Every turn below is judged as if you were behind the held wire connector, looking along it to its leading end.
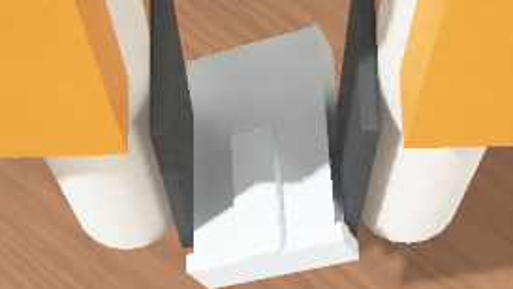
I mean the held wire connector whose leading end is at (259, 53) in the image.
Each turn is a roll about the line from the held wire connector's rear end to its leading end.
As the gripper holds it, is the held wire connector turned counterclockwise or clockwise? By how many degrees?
counterclockwise, 21.2°
